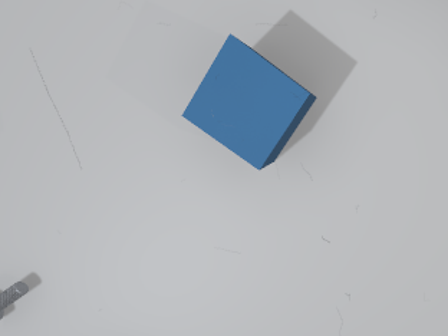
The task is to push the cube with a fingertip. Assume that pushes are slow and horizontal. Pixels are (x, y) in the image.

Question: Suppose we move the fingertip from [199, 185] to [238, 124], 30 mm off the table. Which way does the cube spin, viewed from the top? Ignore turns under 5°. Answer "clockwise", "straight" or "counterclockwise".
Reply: straight

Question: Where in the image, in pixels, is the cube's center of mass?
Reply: [255, 105]
